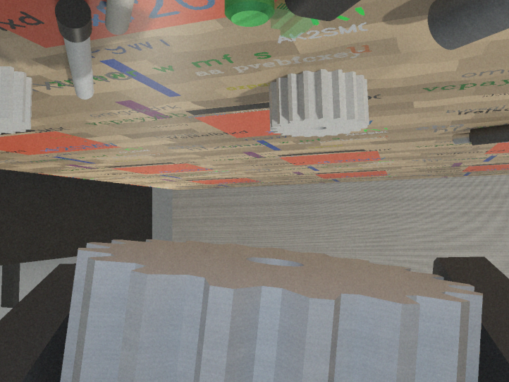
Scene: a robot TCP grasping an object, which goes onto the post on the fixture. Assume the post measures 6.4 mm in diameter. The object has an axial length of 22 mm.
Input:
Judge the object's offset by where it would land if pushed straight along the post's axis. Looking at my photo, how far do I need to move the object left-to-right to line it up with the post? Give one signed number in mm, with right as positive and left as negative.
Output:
-2.4 mm

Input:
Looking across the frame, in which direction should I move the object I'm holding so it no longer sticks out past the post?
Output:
To the left.

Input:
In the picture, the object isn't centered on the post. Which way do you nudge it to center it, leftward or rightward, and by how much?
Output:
Leftward, 2.4 mm

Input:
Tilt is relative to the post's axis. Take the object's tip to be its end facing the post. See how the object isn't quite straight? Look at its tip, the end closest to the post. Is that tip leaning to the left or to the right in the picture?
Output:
Right

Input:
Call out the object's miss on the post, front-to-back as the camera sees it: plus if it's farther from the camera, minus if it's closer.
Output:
+5.8 mm

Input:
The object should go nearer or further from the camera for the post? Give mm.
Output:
Nearer, 5.8 mm.

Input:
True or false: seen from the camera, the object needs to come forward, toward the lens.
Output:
True
